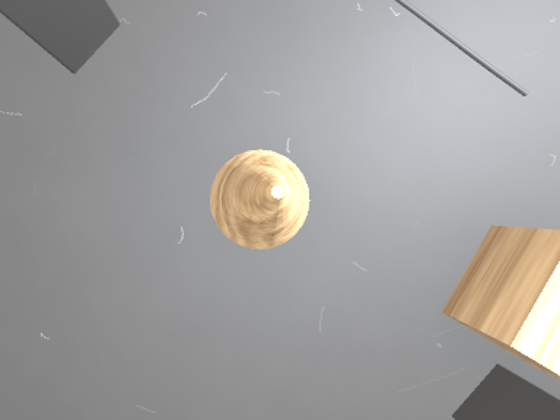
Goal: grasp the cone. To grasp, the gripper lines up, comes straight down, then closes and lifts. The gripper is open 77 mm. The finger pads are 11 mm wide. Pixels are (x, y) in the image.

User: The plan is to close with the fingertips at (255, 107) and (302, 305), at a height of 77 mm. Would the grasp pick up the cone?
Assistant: Yes.
